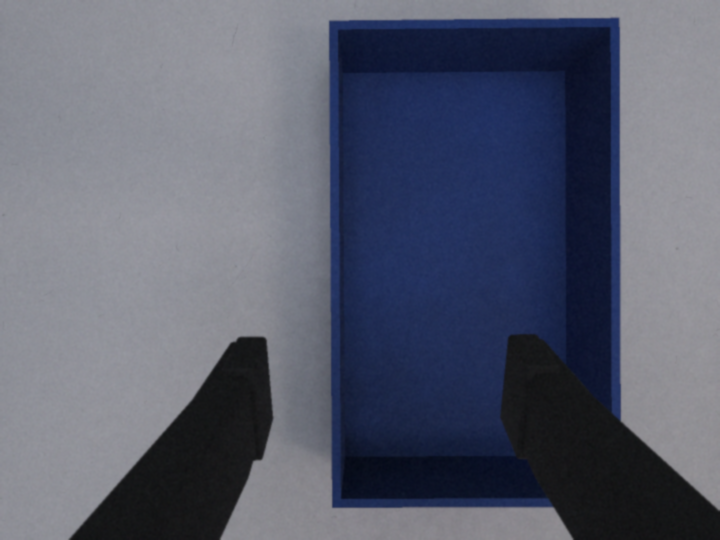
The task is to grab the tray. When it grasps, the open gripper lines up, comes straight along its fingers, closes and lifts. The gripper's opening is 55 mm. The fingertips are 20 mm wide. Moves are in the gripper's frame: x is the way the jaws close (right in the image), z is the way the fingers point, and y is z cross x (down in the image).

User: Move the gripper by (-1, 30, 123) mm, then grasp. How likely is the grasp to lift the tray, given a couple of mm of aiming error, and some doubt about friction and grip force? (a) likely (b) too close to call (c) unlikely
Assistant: a
